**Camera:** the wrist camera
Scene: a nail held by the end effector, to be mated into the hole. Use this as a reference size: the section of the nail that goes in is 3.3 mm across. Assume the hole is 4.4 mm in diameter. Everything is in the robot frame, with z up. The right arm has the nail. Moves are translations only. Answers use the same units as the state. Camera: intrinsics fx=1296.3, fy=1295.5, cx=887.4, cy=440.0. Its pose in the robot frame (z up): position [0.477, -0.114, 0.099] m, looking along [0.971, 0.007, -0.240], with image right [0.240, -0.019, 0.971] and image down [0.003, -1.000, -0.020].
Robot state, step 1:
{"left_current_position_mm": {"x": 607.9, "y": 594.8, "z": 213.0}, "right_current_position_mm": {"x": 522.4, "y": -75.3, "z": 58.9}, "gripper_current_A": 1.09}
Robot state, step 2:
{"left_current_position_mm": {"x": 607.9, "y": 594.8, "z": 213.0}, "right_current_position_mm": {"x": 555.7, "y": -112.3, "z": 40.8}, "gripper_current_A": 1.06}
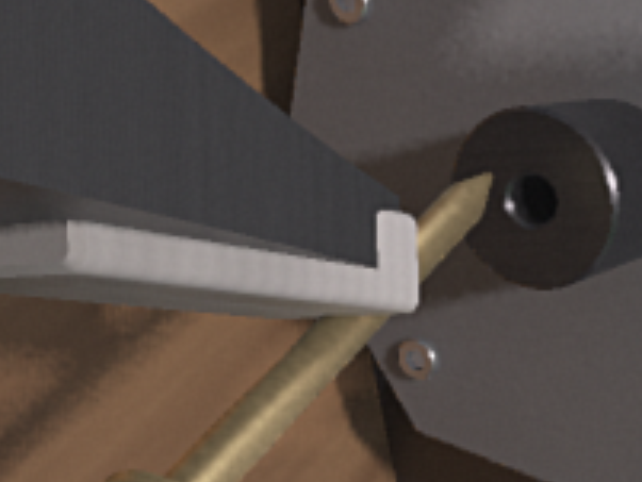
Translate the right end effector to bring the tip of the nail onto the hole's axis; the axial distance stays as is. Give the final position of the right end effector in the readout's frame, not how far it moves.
{"x": 556.5, "y": -115.0, "z": 40.5}

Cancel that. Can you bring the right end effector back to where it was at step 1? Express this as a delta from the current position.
{"x": -33.3, "y": 37.0, "z": 18.1}
